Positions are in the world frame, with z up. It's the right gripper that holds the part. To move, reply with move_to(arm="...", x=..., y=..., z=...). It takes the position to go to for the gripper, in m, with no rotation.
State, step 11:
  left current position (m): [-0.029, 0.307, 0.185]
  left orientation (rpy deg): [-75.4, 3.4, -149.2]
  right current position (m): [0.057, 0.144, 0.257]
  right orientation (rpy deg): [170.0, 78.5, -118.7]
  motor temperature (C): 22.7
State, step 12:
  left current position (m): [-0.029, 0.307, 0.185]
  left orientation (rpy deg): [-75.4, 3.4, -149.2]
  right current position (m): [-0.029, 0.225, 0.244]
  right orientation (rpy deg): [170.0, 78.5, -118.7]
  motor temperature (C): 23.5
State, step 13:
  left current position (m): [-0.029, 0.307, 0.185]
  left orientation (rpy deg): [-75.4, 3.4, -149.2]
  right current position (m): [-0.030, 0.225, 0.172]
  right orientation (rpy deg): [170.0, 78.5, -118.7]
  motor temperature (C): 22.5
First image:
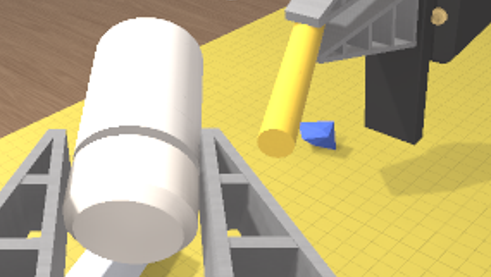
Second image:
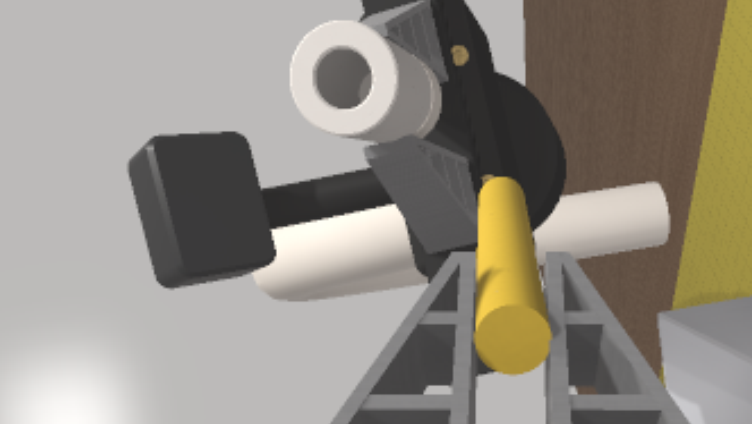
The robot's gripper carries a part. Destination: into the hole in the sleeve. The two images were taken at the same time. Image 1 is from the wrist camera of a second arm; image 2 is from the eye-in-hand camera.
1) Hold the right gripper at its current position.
move_to(arm="right", x=-0.030, y=0.225, z=0.172)
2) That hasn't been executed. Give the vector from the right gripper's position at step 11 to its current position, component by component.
[-0.087, 0.081, -0.085]
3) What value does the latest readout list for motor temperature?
22.5 C
